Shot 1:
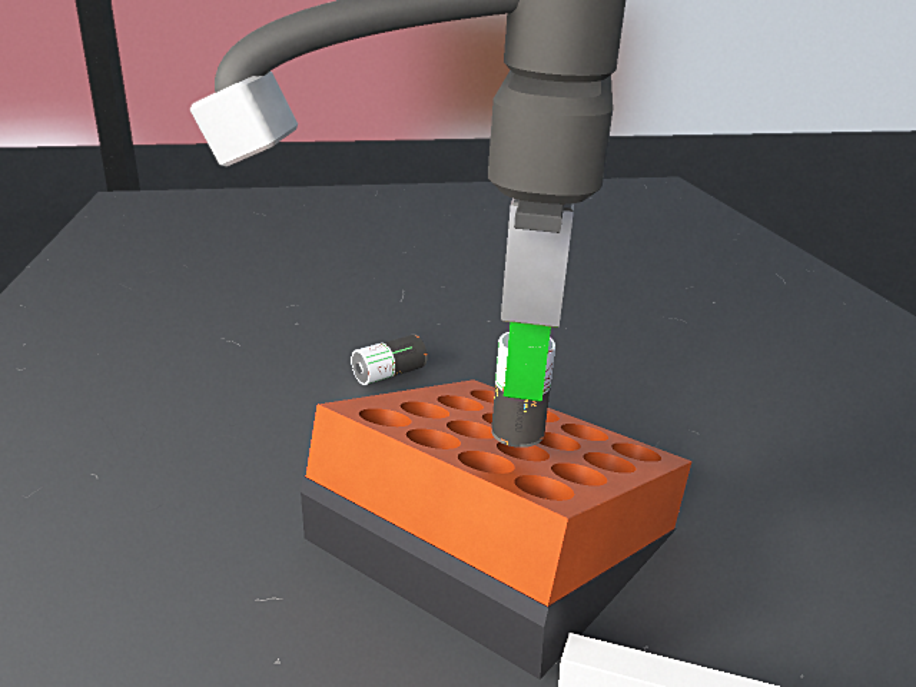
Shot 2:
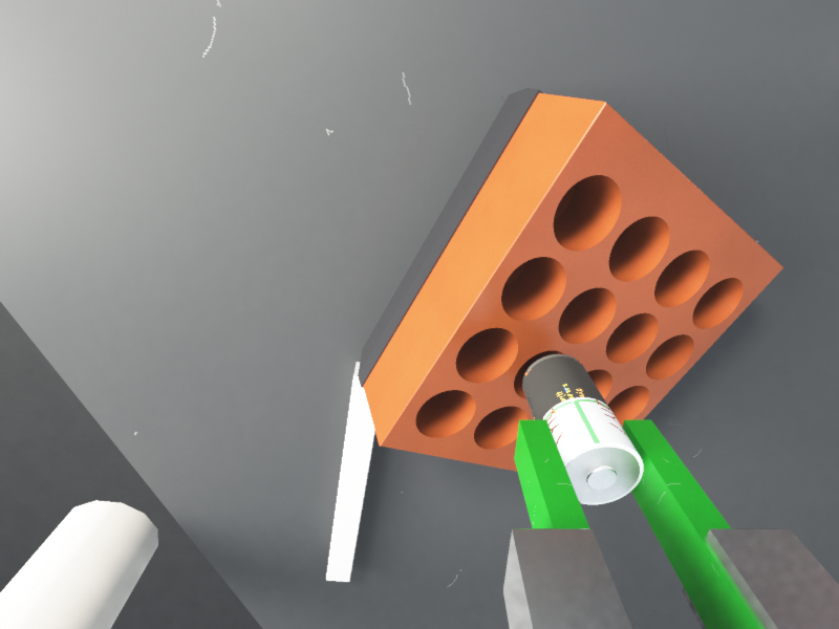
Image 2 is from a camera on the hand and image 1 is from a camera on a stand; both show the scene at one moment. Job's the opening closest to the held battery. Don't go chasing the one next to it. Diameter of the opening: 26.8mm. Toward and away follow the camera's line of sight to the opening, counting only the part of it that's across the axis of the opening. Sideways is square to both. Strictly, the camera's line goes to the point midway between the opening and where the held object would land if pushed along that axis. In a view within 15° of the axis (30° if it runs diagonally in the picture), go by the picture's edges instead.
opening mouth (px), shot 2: (541, 375)
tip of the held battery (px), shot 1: (517, 432)
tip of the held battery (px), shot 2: (554, 380)
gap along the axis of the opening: 9 mm
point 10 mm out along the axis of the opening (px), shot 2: (554, 390)

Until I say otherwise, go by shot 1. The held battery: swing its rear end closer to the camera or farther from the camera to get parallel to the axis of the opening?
farther
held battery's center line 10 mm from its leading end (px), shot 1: (519, 415)
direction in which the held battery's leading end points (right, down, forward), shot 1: [-0.05, 0.88, 0.47]
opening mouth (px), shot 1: (523, 450)
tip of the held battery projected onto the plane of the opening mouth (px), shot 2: (543, 367)
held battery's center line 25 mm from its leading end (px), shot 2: (573, 421)
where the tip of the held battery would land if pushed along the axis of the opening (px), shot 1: (514, 448)
